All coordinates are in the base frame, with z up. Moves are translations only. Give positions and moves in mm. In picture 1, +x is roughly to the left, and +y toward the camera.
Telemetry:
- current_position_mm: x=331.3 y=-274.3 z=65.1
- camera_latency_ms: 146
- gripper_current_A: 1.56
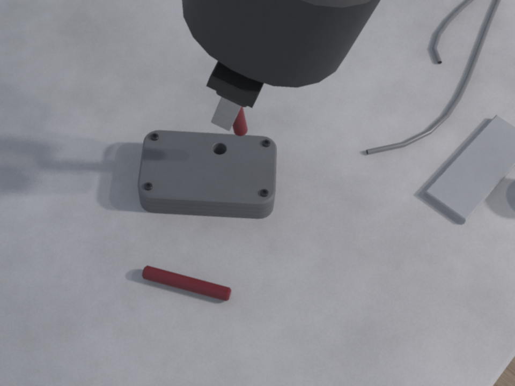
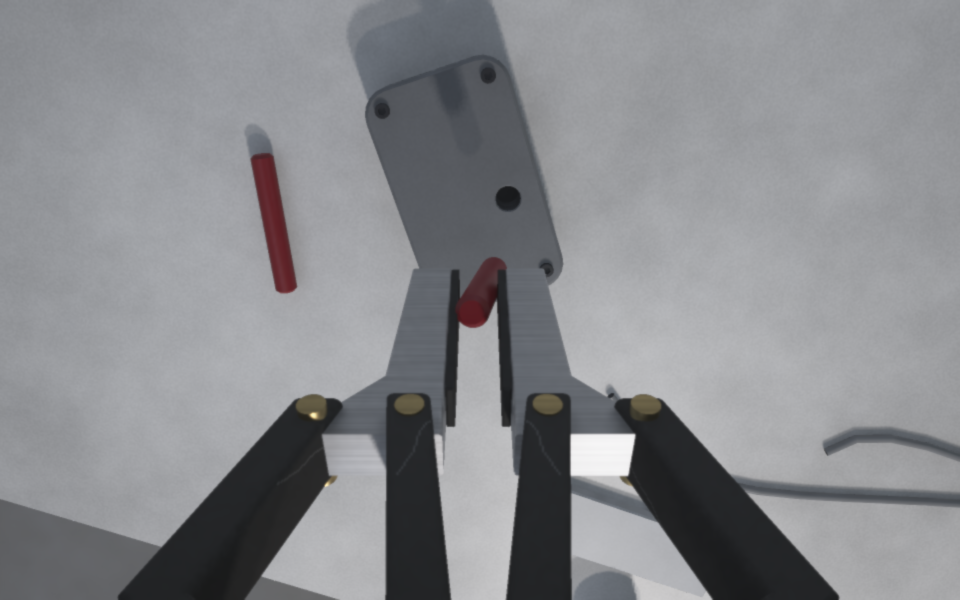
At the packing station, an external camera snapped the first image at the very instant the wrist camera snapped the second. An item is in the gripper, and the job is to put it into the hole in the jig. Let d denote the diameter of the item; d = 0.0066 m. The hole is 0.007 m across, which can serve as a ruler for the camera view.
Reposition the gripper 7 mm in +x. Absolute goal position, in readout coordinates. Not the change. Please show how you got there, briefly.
Now at x=331.3 y=-274.3 z=65.1
Move by x=7.0 y=0.0 z=0.0
x: 331.3 + 7.0 = 338.3
y: -274.3 + 0.0 = -274.3
z: 65.1 + 0.0 = 65.1
Answer: x=338.3 y=-274.3 z=65.1
